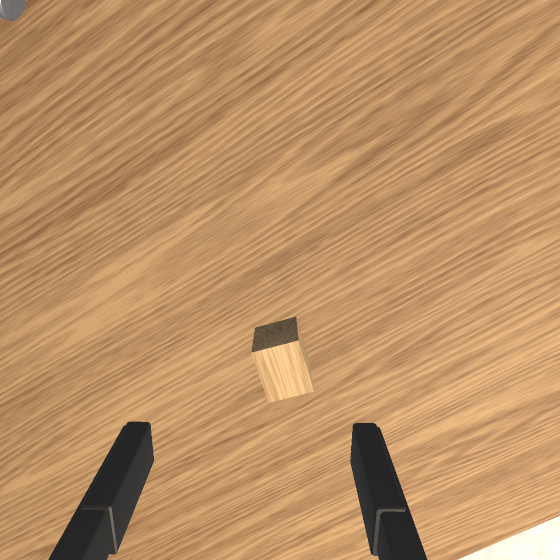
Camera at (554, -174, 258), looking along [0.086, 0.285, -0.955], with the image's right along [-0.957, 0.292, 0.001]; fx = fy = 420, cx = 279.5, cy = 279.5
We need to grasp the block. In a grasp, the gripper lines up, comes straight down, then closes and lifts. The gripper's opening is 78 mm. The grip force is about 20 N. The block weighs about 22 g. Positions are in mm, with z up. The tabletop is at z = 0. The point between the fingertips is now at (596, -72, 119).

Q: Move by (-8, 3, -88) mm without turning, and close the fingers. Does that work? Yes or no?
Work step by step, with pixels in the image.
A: Open fingertips: (210, 344) and (341, 345)
Their height above the table: 31 mm
Way in: clear.
The fingers overlap it by 5 mm from their tips.
Width at the pads: 30 mm
Once gripped, the pads press on it about 10° from head-on.
Weight: about 22 g
Center of mass: (282, 357), 14 mm horizontally from the middle of where it's gripped
The pads can hold that.
Answer: Yes
